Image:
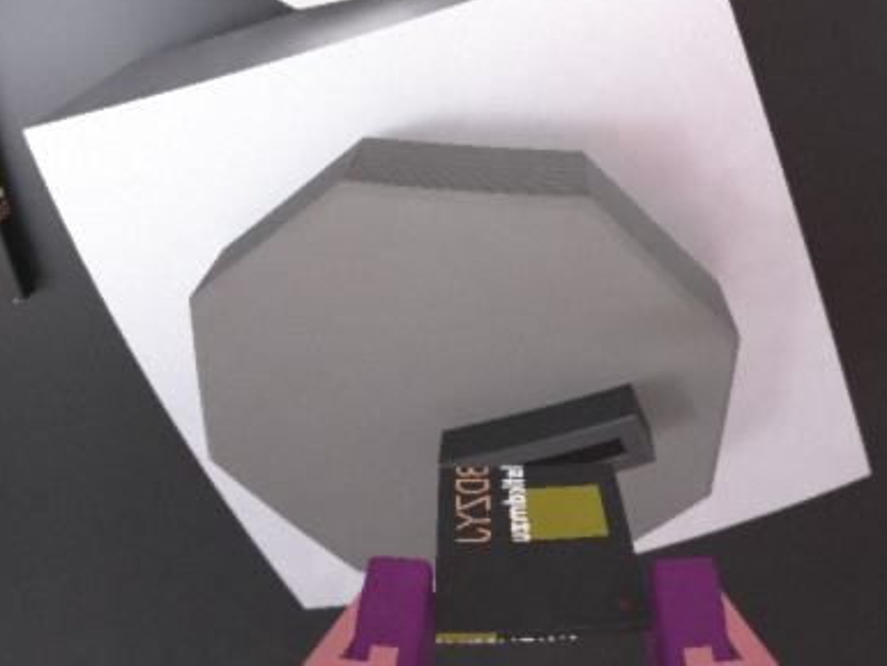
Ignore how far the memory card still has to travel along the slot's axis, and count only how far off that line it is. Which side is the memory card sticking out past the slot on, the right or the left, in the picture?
left

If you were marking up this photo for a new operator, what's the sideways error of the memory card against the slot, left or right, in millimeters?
Left, 3.2 mm

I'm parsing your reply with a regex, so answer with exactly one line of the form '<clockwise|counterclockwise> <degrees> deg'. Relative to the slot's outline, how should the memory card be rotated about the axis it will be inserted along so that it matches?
counterclockwise 19 deg

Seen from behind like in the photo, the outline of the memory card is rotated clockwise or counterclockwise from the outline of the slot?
clockwise

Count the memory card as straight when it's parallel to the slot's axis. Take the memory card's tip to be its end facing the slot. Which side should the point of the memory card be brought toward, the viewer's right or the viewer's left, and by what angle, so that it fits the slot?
The viewer's right, 4°

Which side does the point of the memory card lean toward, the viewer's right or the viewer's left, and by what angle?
The viewer's left, 4°

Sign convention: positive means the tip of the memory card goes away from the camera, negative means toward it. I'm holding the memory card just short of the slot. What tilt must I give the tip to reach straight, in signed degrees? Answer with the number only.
-2

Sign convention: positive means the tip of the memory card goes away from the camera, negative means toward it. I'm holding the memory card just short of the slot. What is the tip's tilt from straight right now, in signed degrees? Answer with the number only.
2

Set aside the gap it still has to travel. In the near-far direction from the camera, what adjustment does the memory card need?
Move it farther from the camera.

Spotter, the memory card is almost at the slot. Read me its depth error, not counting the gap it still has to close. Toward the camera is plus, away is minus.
+15.7 mm
